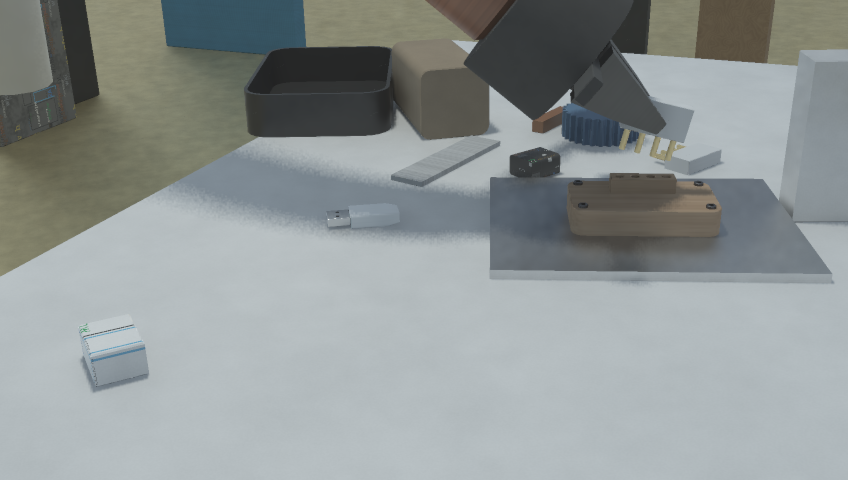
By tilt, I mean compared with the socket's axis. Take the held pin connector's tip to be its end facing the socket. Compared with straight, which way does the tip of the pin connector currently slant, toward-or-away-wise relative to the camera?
Toward the camera
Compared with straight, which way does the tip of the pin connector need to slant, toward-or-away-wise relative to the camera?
Away from the camera
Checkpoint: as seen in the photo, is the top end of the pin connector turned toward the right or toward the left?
right
